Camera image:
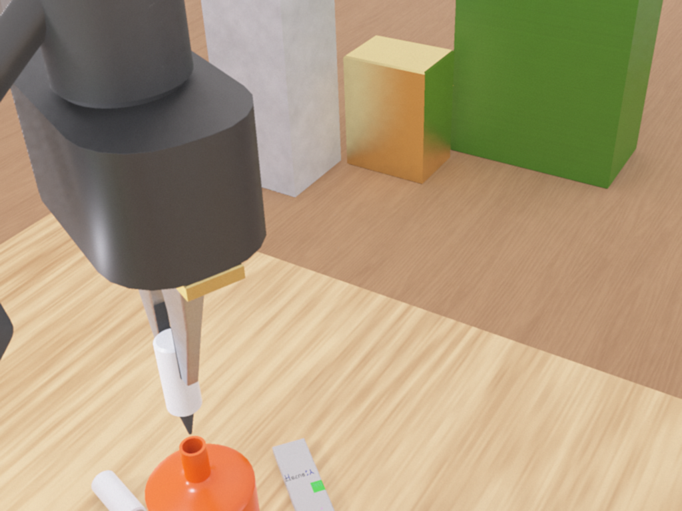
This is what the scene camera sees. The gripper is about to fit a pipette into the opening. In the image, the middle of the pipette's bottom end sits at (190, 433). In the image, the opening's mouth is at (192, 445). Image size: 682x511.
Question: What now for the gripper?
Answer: It's lined up and straight, so slide it straight in.
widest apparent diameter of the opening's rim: 21 px
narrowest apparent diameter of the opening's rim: 15 px
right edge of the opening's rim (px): (202, 443)
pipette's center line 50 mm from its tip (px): (173, 347)
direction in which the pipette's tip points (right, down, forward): [0.04, 0.82, 0.58]
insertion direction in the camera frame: [0.04, 0.82, 0.58]
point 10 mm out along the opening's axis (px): (189, 430)
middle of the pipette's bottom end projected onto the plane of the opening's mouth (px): (192, 445)
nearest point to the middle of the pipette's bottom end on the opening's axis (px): (190, 433)
